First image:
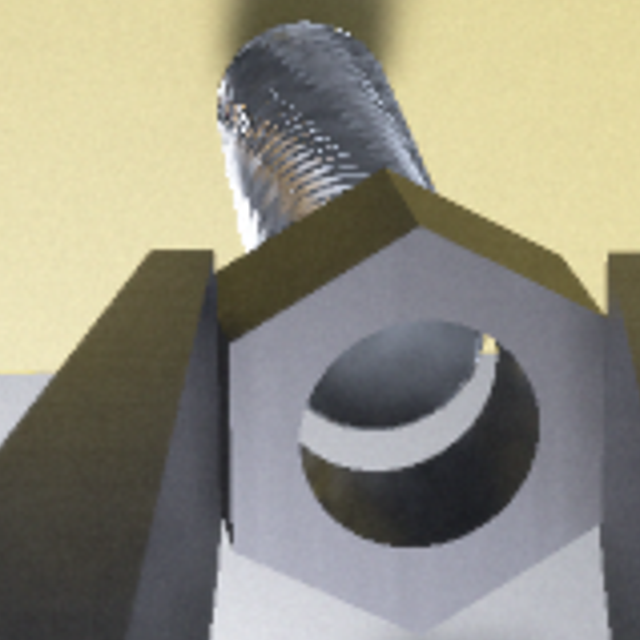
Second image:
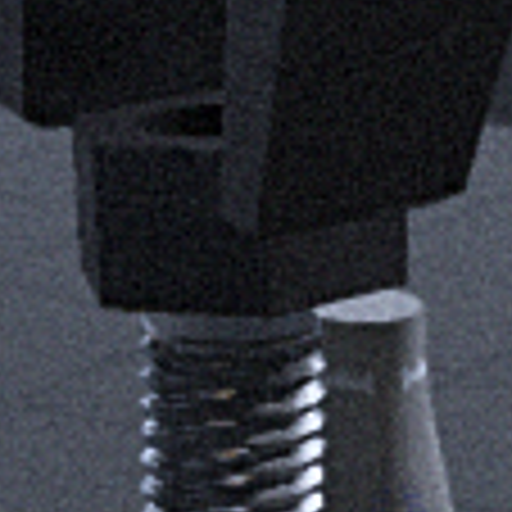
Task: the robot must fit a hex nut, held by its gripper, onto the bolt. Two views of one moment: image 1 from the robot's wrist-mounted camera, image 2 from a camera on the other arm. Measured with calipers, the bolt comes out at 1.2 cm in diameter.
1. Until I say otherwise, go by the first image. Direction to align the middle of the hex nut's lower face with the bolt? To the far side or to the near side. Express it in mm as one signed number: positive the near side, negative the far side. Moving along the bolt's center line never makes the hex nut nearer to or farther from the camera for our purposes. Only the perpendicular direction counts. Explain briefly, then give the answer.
The first image: leading end at [383, 363], bolt at [378, 335]
The second image: leading end at [241, 279], bolt at [231, 315]
Let g be the gap along the axis, d the offset away from the first image's camera, and s the offset to the right in the first image
s ≈ -0.2 mm
In the first image it looks 1.5 mm out along the axis: 0.37 g + 0.93 d = 1.5
In the second image it looks 2.3 mm out along the axis: 0.96 g + 0.24 d + 0.16 s = 2.3
Solving: g = 2.2 mm, d = 0.7 mm
=> 0.7
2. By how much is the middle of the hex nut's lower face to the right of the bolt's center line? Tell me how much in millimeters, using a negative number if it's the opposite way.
-0.2
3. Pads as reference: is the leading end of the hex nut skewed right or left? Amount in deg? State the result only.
Left, 11°
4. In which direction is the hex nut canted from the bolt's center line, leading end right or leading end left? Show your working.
Leading end at [383, 363]
10 mm back along its center line: [419, 434]
If it were straight, that would be at [407, 435]
The difference has a component of 12.4 px right
At about 19.88 px/mm, that's 12.4 / 19.88 = 0.6 mm
Its back end leans asin(0.6 / 10) = 3° that way, so its leading end points left
=> Left
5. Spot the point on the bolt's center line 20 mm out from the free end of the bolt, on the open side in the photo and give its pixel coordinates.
[427, 482]
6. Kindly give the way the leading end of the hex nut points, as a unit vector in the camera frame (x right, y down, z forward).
[-0.19, -0.29, 0.94]
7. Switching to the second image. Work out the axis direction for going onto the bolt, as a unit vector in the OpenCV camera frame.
[0.00, 0.94, 0.35]
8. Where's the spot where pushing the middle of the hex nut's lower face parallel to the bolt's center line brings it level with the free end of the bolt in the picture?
[241, 313]
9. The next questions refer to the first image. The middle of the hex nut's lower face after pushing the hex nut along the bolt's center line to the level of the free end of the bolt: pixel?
[378, 348]
